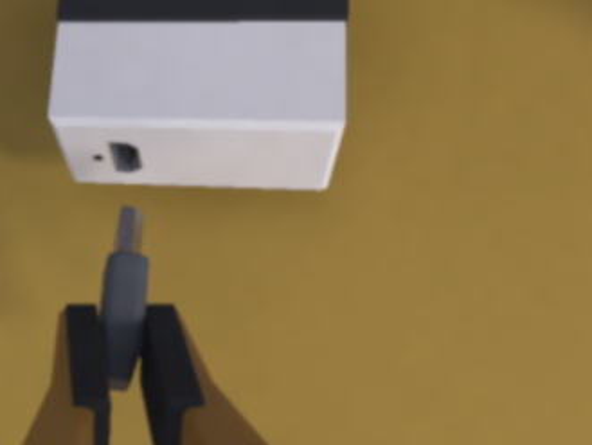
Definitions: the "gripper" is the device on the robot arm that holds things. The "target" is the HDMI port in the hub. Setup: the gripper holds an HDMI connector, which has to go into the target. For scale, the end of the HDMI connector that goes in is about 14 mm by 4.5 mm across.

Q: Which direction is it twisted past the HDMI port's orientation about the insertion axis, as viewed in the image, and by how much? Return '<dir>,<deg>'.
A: clockwise,11
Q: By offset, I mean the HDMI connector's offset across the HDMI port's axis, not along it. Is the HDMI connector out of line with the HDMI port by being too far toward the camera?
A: Yes
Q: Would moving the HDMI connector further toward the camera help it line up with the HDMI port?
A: No
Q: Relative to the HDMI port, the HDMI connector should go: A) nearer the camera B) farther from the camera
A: B
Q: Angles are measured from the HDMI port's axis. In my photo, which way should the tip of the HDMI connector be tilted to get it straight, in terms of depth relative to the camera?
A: Toward the camera
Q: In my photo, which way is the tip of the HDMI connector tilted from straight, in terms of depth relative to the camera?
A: Away from the camera
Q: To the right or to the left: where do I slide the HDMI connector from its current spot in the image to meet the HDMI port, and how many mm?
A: To the left, 1.6 mm
